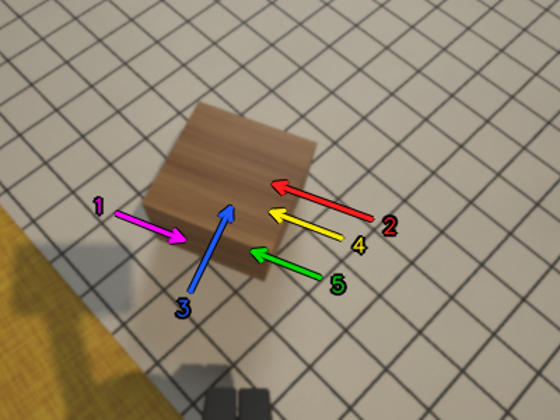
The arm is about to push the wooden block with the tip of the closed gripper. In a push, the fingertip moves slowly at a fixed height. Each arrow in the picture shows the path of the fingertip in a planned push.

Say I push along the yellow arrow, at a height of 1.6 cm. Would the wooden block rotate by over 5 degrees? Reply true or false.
false
